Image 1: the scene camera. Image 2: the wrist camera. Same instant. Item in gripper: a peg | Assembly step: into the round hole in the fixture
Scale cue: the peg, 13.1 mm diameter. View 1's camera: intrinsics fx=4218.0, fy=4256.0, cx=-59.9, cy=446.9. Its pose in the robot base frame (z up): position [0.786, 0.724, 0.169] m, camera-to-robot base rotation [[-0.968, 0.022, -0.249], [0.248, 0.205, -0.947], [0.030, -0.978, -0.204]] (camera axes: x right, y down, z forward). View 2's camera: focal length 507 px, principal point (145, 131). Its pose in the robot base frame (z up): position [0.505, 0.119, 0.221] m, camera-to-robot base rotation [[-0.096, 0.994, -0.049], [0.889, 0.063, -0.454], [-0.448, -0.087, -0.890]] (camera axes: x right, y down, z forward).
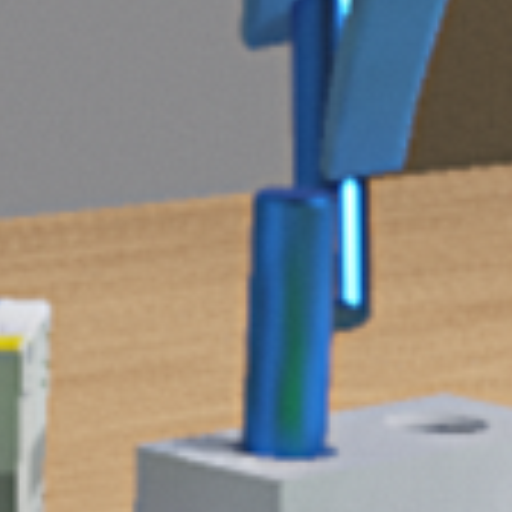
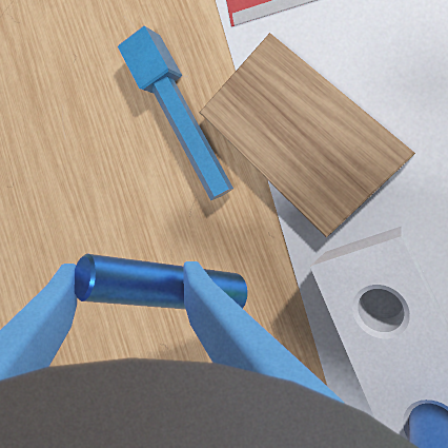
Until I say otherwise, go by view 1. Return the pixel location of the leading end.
(333, 319)
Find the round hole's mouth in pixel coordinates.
(436, 423)
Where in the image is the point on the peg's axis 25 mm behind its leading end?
(331, 182)
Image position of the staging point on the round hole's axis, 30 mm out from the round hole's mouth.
(447, 232)
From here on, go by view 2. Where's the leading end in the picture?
(235, 292)
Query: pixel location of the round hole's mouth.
(380, 311)
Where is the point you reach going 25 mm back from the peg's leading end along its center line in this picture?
(177, 286)
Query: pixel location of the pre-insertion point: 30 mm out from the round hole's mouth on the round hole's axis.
(376, 337)
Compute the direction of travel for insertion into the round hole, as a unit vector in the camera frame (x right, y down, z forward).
[0.45, 0.09, 0.89]
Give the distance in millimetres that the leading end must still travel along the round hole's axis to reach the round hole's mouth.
8.3 mm
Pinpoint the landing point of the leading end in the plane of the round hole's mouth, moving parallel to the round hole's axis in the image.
(242, 288)
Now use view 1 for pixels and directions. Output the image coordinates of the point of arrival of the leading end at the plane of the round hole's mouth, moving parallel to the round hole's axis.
(330, 369)
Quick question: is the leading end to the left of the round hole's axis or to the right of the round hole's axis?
Left
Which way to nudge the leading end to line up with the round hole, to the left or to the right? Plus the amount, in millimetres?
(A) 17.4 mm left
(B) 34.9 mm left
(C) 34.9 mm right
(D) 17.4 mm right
D
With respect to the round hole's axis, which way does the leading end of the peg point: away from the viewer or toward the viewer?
Toward
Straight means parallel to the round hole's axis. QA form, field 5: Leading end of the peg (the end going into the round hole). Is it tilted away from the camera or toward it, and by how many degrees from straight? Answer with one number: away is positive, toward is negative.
-33°
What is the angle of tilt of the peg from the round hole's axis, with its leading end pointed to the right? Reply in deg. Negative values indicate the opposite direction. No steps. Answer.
4
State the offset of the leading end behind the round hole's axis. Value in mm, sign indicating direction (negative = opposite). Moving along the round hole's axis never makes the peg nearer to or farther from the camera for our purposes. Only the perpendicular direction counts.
41.0
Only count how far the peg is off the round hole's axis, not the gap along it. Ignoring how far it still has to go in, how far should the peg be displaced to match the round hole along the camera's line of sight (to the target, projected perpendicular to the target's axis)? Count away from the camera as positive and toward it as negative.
-41.0 mm
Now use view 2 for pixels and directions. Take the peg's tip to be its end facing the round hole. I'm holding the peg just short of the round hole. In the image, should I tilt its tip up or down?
Up
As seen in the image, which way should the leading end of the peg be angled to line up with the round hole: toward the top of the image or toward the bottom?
top
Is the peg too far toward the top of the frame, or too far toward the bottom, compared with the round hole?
Too far toward the top
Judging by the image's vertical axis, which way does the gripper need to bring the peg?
Down
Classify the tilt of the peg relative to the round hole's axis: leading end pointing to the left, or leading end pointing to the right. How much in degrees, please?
Right, 31 degrees
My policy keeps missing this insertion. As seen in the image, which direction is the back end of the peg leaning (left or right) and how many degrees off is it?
Left, 31 degrees
